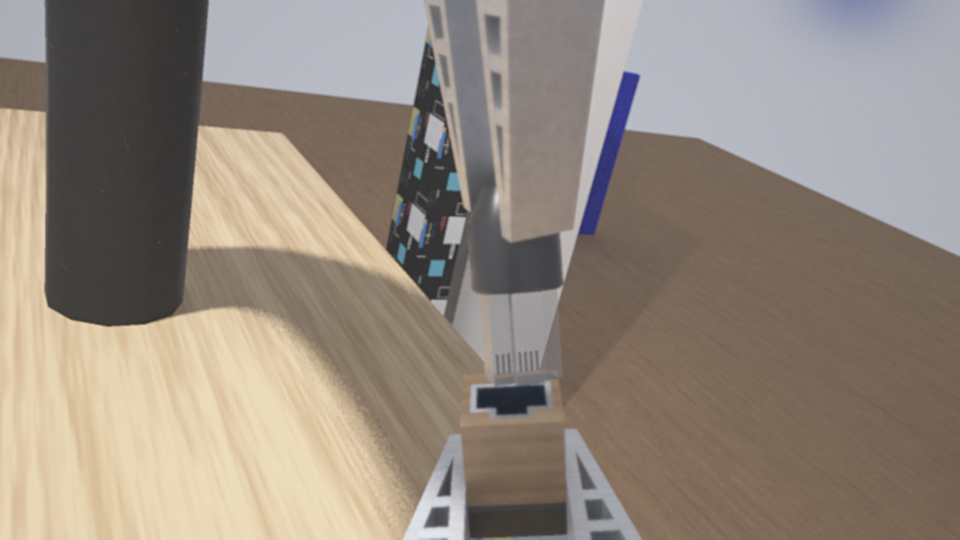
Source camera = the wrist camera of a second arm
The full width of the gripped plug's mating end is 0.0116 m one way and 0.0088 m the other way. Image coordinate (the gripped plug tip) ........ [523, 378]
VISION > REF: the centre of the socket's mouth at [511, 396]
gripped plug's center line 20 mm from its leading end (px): [515, 259]
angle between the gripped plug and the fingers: 19 deg
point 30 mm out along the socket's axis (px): [501, 230]
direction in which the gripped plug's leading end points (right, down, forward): [0.07, 1.00, 0.06]
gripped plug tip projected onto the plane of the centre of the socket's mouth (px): [524, 395]
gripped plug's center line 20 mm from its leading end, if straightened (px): [518, 269]

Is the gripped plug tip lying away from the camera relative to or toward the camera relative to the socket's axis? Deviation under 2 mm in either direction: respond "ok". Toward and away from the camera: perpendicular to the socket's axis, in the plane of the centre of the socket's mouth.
ok

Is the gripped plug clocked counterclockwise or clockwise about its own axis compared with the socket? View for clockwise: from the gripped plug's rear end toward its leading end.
counterclockwise

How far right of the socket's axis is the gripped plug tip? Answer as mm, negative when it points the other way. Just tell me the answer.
2

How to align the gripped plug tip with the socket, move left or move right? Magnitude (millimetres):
left, 2 mm

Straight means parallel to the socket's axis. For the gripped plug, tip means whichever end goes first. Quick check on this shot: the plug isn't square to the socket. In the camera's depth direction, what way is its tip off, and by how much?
Toward the camera, 20°
